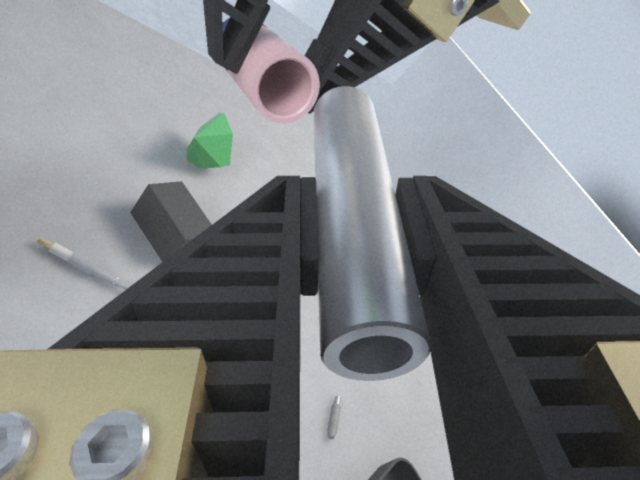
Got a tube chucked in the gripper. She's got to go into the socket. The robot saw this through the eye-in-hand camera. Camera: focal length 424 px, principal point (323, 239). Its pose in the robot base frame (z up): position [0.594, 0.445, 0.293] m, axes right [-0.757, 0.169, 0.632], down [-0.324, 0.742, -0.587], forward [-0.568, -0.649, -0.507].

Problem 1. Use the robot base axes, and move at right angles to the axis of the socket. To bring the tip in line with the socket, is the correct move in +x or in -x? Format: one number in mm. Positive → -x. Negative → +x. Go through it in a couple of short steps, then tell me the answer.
Move right ≈ -5.4 mm, along [-0.78, -0.24, 0.57]
Move down in the image ≈ 0.8 mm, along [-0.61, 0.15, -0.78]
x: -5.4 × -0.78 + 0.8 × -0.61 = 3.7 mm
Answer: -3.7
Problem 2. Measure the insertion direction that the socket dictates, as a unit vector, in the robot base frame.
[0.10, -0.96, -0.26]
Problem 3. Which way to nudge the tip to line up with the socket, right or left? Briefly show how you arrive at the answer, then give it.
Tip at (343, 116), socket at (286, 89)
Gap along the axis ≈ 21.3 mm
Pushed straight in, it lands at (306, 83)
Its miss has a component of 20.4 px right
Scale that way ≈ 3.8 px/mm
Offset = 20.4 / 3.8 = 5.4 mm
Answer: Left
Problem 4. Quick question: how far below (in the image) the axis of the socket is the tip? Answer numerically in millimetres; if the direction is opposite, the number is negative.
-0.8
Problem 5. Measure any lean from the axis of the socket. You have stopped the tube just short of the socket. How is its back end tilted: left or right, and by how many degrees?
Left, 22°
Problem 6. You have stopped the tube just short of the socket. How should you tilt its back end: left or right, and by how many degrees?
Right, 22°
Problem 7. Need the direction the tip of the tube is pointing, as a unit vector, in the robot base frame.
[-0.15, -0.99, 0.03]
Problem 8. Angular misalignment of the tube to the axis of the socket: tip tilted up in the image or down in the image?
Up
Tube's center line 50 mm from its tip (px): (369, 304)
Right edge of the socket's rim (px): (312, 85)
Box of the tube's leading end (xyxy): [313, 86, 374, 142]
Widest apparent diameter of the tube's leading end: 62 px
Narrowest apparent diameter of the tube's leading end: 56 px
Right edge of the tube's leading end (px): (374, 116)
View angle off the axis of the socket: 28°
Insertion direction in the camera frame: [-0.41, -0.59, 0.70]
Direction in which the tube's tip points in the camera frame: [-0.03, -0.70, 0.71]
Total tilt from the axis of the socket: 22°
